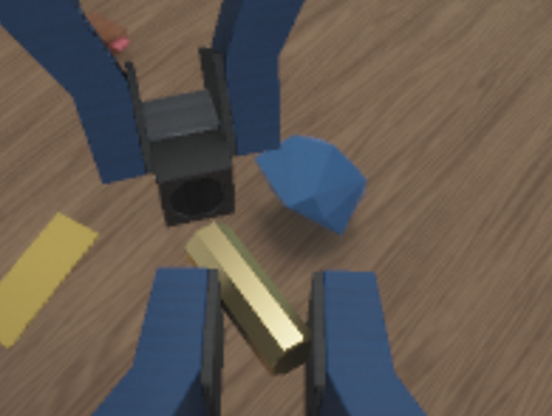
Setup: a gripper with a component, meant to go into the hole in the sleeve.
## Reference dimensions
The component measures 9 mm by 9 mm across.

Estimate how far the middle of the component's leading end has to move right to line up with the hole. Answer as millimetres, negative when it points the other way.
0.6
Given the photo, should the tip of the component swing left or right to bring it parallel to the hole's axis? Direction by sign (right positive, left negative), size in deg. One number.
18
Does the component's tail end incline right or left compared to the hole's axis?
right
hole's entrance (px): [198, 198]
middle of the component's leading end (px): [206, 240]
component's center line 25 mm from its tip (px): [282, 343]
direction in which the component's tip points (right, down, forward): [-0.53, -0.74, 0.41]
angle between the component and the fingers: 34 degrees
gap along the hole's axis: 10.6 mm
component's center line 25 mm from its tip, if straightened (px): [238, 360]
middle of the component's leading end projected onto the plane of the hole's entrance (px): [195, 198]
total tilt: 18 degrees
